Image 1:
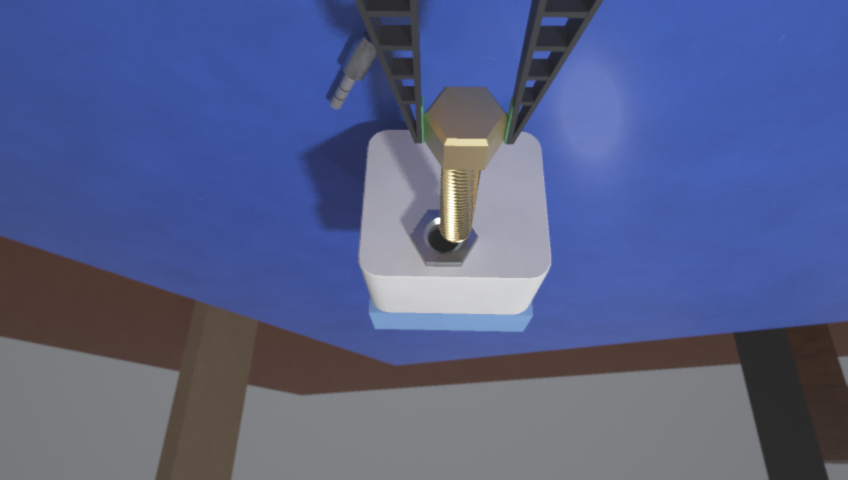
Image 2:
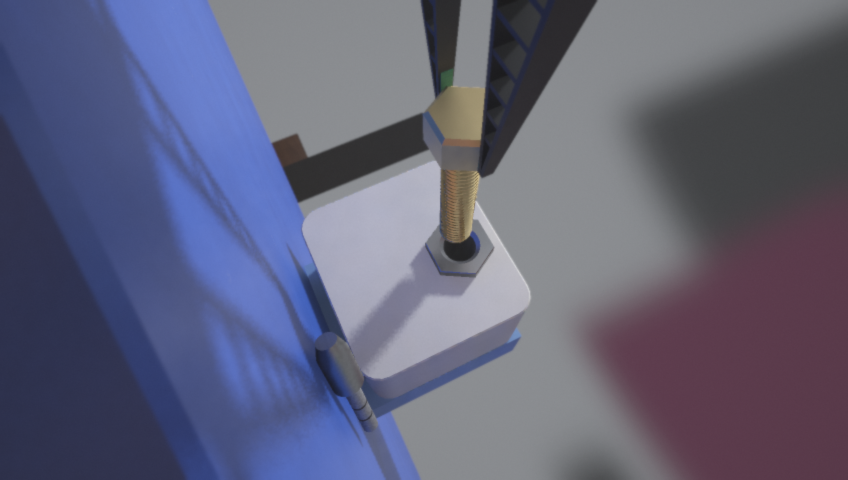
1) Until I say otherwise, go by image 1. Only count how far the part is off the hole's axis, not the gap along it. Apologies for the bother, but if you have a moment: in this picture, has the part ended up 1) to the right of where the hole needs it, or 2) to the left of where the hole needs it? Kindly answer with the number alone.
1
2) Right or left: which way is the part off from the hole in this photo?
It's off to the right.
